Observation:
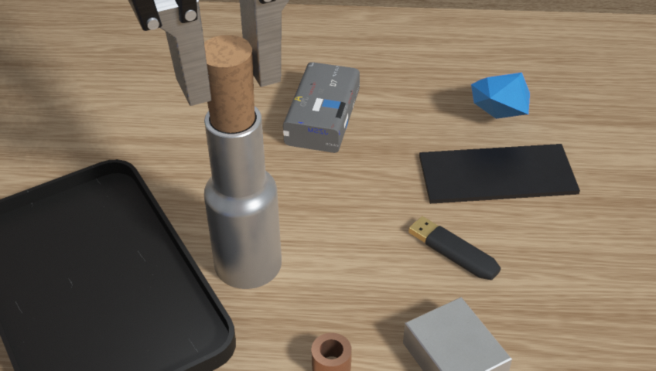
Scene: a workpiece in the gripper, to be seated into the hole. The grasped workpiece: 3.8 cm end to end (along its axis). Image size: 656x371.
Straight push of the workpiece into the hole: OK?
Yes. It's lined up and straight, so slide it straight in.
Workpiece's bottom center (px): (232, 117)
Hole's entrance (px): (232, 118)
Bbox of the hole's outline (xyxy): [208, 102, 256, 133]
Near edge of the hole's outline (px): (234, 133)
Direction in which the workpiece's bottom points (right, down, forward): [0.01, 0.70, 0.71]
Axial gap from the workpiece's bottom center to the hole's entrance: 0.2 mm
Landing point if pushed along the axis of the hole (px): (232, 118)
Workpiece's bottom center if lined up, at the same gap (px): (232, 117)
